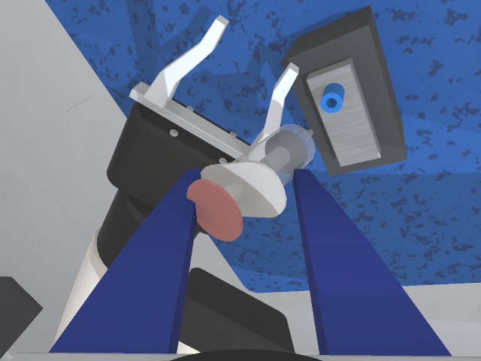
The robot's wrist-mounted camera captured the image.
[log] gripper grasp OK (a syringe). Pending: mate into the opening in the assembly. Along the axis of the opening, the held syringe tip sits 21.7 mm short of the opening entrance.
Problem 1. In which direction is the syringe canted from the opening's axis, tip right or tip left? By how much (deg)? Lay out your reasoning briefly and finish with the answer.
Tip at (310, 132)
50 mm back along its center line: (252, 179)
If it were straight, that would be at (291, 194)
The difference has a component of 42.0 px left
At about 2.53 px/mm, that's 42.0 / 2.53 = 16.6 mm
Its tail end leans asin(16.6 / 50) = 19° that way, so its tip points right
=> Right, 19 degrees
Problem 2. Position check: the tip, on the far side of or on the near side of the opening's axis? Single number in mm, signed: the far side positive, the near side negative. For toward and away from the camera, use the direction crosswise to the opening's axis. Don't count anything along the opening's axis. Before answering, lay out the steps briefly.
Tip at (310, 132), opening at (331, 103)
Gap along the axis ≈ 21.7 mm
Pushed straight in, it lands at (316, 112)
Its miss has a component of 12.9 px to the far side
Scale that way ≈ 1.74 px/mm
Offset = 12.9 / 1.74 = 7.4 mm
=> +7.4
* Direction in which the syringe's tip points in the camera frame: [0.60, -0.48, 0.64]
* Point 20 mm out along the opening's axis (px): (327, 120)
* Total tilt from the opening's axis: 19 degrees
